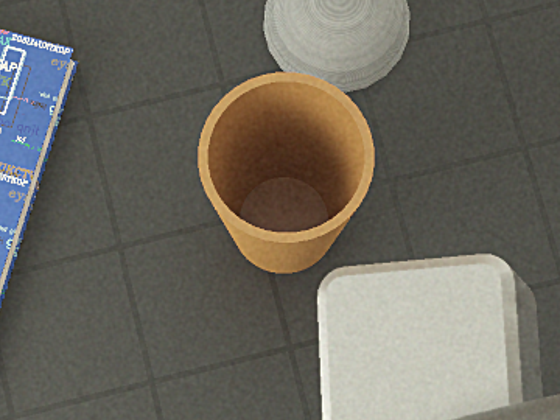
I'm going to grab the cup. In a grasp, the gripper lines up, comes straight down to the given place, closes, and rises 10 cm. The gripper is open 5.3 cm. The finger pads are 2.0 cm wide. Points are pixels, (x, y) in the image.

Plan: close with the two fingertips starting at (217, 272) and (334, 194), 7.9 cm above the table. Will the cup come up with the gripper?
No.
